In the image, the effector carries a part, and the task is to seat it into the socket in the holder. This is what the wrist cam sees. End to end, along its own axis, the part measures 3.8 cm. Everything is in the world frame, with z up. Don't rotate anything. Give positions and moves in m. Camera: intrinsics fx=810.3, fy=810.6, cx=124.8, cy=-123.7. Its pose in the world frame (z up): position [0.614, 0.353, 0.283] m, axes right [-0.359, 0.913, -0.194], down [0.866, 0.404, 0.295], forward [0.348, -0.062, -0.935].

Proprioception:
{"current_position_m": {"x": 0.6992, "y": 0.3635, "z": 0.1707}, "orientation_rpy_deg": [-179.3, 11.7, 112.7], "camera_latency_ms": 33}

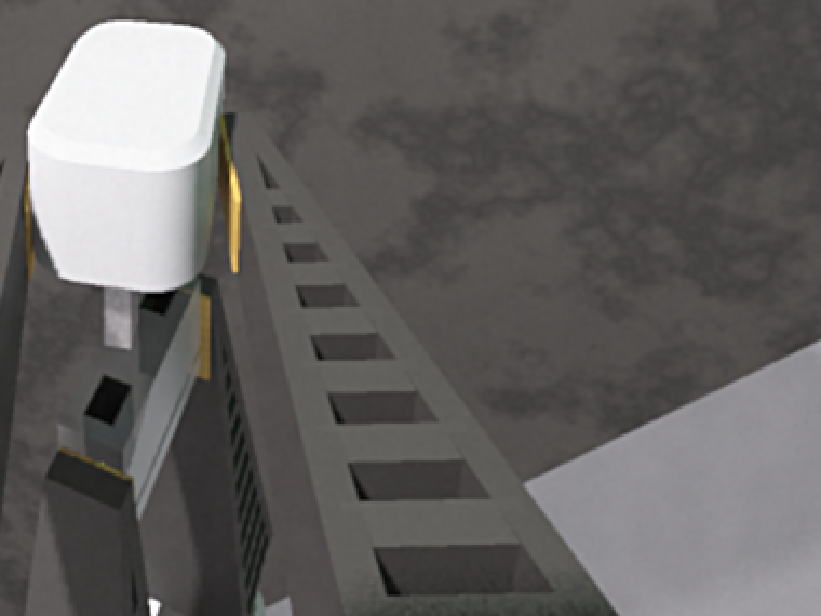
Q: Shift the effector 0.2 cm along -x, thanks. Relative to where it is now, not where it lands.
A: {"x": -0.0020, "y": 0.0000, "z": 0.0000}
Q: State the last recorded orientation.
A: [-179.3, 11.7, 112.7]
